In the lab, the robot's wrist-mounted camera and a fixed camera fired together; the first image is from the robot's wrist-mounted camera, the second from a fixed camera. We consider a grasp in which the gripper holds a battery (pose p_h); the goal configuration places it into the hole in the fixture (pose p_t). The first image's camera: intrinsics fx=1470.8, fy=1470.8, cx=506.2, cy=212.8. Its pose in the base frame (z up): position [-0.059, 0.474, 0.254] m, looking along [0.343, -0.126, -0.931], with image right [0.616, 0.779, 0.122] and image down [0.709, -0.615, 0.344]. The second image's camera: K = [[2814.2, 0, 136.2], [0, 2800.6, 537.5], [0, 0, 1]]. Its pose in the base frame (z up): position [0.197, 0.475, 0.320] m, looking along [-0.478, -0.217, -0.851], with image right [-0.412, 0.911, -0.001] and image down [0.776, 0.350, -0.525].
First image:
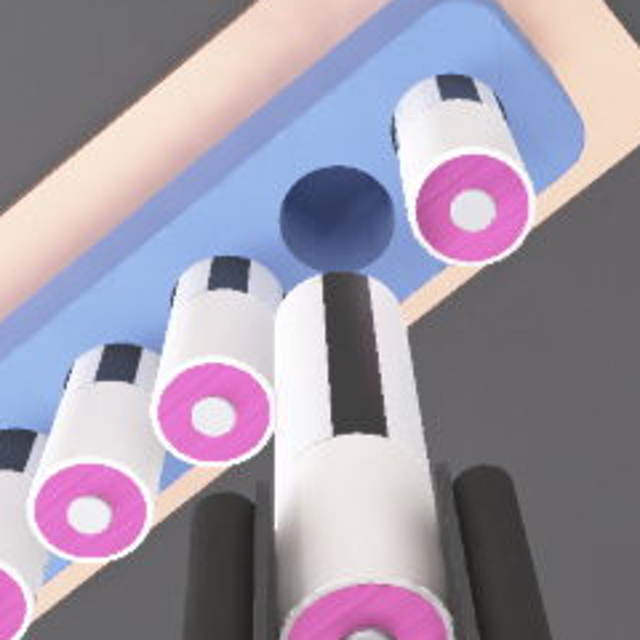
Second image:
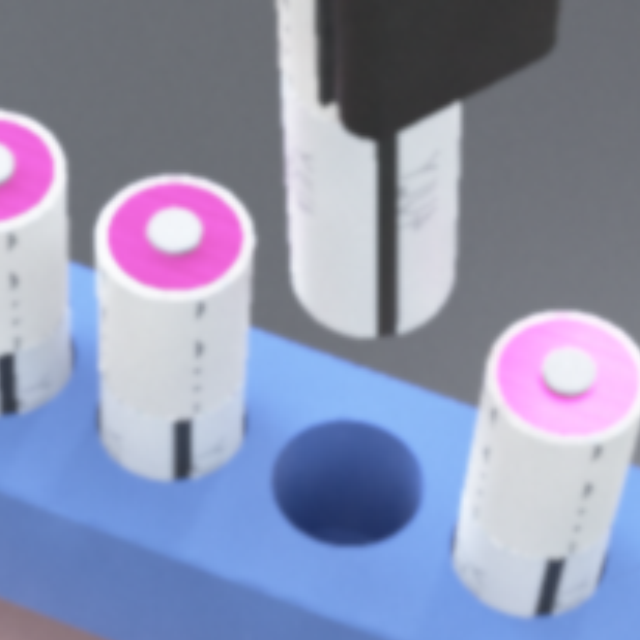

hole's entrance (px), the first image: (337, 220)
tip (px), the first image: (339, 327)
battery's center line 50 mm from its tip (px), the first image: (359, 554)
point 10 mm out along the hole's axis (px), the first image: (338, 242)
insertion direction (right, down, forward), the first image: [-0.12, -0.34, 0.93]
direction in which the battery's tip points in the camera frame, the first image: [-0.14, -0.43, 0.89]
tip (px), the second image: (373, 271)
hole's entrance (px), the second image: (347, 482)
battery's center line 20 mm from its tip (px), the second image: (372, 169)
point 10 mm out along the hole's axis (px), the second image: (352, 439)
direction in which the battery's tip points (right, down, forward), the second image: [0.08, 0.47, 0.88]
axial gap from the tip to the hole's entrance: 44.0 mm
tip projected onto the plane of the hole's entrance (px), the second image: (348, 479)
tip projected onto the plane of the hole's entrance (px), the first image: (335, 218)

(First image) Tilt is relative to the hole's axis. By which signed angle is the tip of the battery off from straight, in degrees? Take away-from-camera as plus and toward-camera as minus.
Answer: -6°

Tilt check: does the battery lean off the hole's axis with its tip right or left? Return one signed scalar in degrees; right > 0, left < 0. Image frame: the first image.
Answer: -1

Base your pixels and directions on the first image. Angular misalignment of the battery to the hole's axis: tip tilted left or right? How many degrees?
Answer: left, 1°
